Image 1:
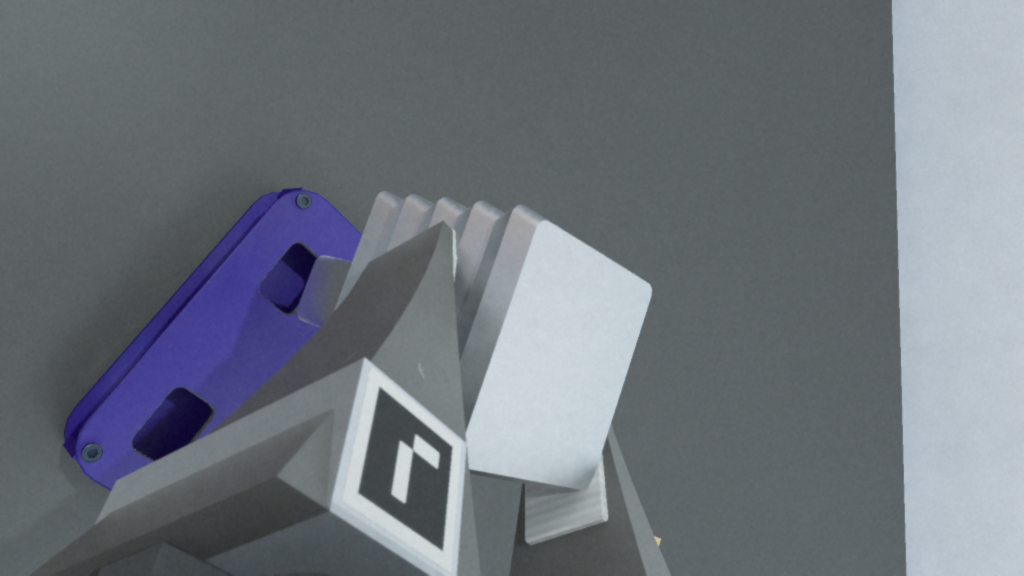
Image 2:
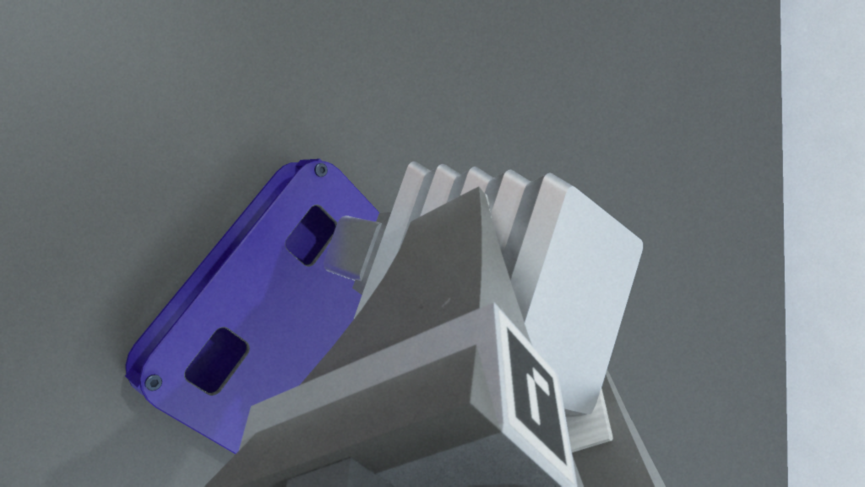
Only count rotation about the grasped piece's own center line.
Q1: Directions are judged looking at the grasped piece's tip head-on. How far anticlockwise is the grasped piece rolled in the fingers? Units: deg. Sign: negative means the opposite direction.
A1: -20
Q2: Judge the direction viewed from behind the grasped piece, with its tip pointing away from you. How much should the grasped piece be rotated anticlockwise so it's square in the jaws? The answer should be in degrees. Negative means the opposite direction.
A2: -20
